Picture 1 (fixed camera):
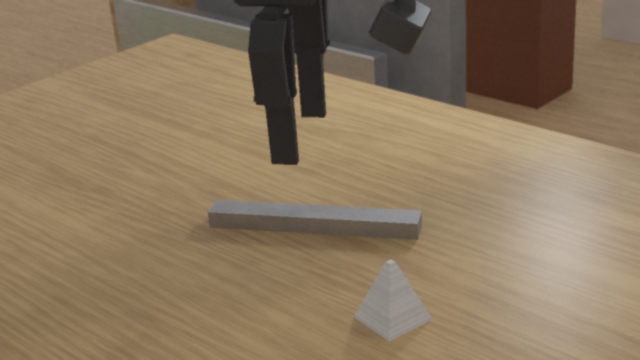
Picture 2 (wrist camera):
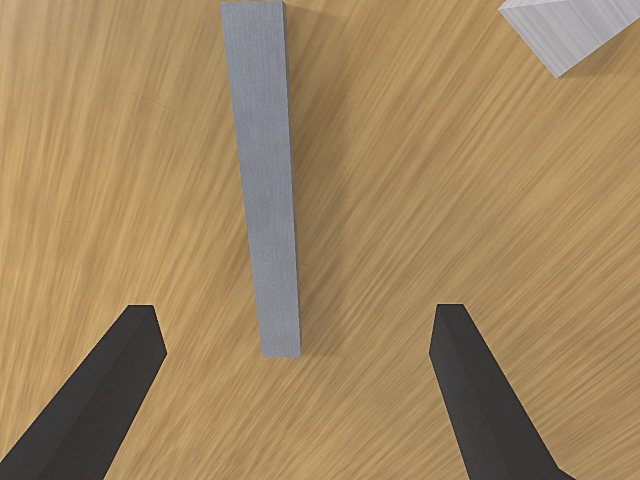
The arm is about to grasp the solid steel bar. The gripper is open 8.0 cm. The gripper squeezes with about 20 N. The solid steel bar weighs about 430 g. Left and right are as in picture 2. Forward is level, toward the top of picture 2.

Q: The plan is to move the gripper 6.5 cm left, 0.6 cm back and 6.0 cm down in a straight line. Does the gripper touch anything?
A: No
